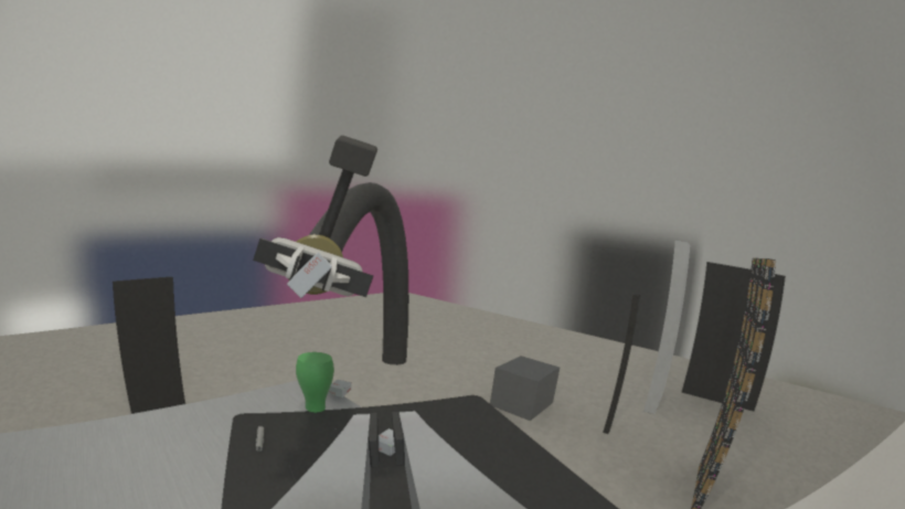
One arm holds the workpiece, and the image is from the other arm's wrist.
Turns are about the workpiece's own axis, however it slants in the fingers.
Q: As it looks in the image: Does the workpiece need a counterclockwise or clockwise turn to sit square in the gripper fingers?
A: counterclockwise

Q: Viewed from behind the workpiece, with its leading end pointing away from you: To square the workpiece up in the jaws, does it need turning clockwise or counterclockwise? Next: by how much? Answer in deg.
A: 27° clockwise

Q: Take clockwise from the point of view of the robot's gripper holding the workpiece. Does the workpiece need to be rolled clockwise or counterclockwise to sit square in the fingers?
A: clockwise
